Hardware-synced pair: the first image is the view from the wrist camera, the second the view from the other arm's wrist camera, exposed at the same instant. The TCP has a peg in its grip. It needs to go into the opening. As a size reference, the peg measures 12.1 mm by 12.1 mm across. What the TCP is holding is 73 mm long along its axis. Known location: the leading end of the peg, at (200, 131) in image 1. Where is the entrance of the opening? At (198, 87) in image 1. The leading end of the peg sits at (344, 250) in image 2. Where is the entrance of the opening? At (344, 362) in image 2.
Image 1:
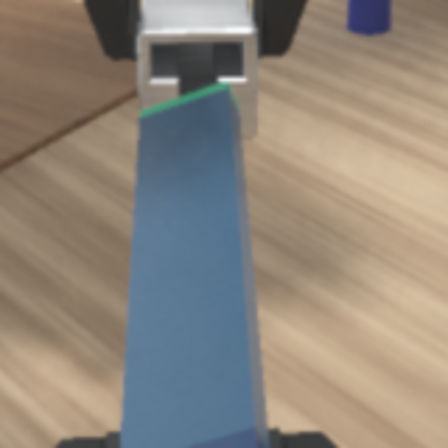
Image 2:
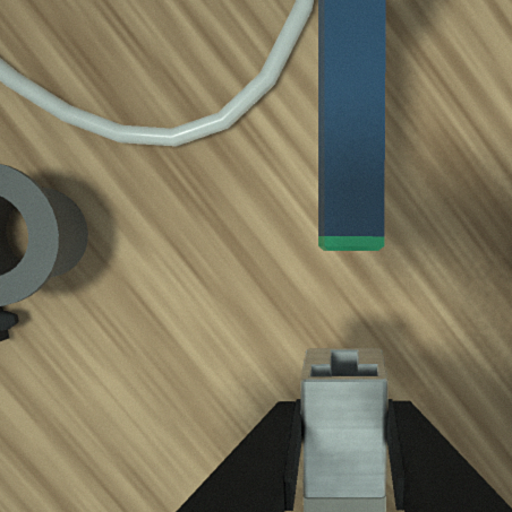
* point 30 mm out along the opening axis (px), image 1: (202, 157)

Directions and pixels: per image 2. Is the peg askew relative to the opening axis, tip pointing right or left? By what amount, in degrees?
0°

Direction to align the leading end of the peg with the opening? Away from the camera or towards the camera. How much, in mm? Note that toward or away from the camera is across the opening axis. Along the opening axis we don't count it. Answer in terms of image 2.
2 mm away

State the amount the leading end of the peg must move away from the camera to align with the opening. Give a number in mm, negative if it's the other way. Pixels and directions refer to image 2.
2

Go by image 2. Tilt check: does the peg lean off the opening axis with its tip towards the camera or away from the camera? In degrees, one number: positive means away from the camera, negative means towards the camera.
-10

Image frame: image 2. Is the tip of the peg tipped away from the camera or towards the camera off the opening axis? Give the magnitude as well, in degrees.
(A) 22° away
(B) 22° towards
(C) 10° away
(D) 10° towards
D
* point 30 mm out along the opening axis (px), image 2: (343, 223)

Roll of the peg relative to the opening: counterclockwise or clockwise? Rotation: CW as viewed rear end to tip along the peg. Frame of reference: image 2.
counterclockwise

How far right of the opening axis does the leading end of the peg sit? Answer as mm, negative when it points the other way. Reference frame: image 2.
0
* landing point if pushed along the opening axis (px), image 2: (344, 365)
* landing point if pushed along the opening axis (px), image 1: (197, 76)
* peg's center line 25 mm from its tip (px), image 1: (203, 238)
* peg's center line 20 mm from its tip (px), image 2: (344, 149)
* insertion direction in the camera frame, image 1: [-0.01, -0.34, 0.94]
